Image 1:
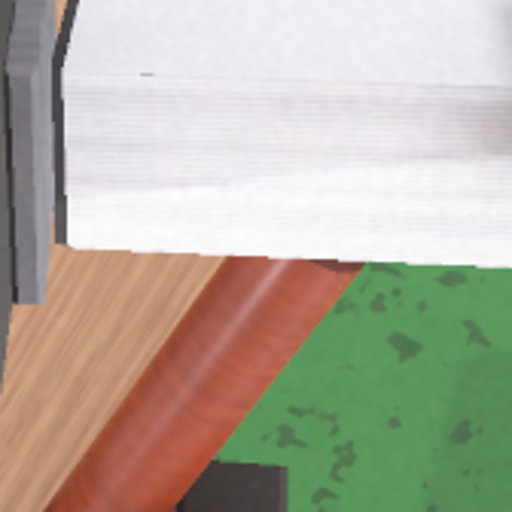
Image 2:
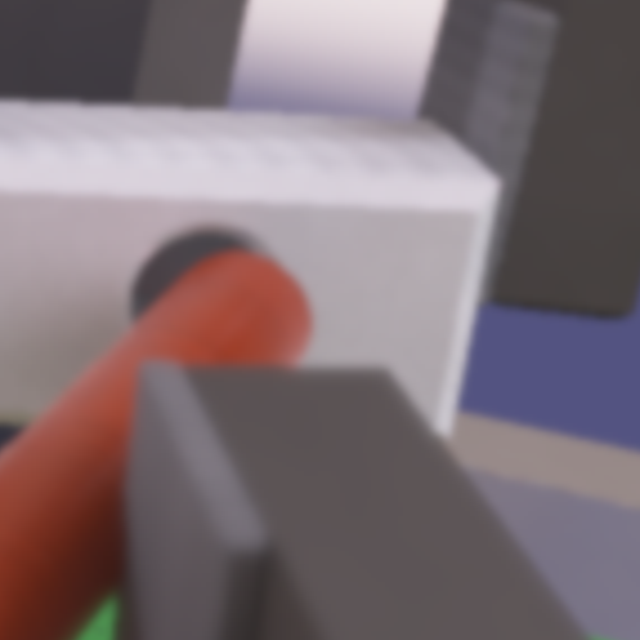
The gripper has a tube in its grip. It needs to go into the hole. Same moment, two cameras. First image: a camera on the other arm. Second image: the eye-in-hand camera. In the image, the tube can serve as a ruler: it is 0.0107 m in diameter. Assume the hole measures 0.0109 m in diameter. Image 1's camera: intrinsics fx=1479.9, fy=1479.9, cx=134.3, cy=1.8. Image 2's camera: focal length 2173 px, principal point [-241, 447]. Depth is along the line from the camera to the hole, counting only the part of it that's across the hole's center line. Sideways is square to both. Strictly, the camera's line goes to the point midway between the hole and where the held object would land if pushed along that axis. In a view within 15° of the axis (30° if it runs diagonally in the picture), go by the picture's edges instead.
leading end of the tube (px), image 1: [317, 229]
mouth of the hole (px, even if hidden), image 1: [292, 202]
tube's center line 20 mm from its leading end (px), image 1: [212, 369]
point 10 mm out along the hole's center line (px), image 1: [287, 289]
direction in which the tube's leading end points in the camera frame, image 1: [0.46, -0.76, -0.45]
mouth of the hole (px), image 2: [202, 302]
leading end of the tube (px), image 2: [242, 319]
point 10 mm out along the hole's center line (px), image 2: [229, 350]
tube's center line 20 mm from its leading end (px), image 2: [160, 409]
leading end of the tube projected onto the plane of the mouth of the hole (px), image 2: [233, 305]
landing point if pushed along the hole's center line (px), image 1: [319, 202]
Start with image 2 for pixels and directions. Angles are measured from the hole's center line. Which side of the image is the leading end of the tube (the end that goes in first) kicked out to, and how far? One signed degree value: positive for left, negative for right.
-23°
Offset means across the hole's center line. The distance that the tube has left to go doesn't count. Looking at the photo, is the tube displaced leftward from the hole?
No
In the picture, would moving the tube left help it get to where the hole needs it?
Yes
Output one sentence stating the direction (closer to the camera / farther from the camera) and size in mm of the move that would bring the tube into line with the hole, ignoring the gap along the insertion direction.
Move it 1.5 mm closer to the camera.
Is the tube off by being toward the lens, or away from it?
Away from the lens, 1.5 mm.
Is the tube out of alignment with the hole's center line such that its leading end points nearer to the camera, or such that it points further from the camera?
further
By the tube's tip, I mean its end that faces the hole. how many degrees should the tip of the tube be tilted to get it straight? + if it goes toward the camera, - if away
+16°
